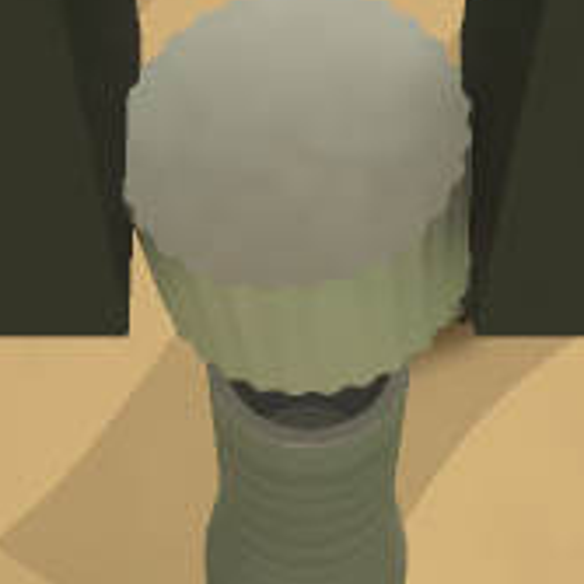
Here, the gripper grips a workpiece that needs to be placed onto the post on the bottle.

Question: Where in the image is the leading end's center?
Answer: [313, 253]
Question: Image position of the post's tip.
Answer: [308, 354]
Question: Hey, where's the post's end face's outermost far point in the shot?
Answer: [310, 267]
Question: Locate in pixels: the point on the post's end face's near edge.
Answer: [307, 446]
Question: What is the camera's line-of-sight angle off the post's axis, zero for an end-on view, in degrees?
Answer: 31.3
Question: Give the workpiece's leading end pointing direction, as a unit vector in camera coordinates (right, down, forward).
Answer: [0.11, 0.30, 0.95]
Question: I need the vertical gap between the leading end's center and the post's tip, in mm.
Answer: 11
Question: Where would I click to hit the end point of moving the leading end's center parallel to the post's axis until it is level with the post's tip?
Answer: [311, 345]
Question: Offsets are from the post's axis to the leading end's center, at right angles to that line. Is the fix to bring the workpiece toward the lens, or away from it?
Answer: Toward the lens, 1 mm.
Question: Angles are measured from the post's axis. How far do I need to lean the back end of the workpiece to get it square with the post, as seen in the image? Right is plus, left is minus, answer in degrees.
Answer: 6.6°
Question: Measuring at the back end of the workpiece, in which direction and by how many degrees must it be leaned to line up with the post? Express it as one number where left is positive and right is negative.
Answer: -6.6°
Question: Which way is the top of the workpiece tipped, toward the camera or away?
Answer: toward
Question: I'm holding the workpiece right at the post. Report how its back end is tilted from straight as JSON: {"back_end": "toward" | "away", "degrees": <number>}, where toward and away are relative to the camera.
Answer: {"back_end": "toward", "degrees": 2.4}
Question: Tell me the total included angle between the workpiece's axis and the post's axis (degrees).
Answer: 7.0
